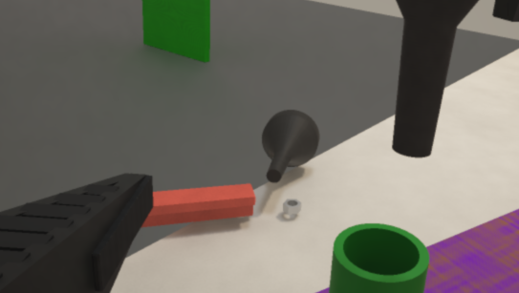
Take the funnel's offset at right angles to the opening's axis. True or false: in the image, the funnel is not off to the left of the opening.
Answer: True
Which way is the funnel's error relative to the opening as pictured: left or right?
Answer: Right
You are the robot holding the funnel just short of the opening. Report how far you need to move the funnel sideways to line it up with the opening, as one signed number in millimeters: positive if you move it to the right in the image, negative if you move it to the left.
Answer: -4 mm
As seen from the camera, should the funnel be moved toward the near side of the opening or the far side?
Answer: near
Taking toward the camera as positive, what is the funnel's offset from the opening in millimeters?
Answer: -1 mm
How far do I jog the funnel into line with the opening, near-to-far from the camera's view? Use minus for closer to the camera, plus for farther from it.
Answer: -1 mm
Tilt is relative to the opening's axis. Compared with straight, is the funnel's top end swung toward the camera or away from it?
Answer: The top end is swung away from the camera.
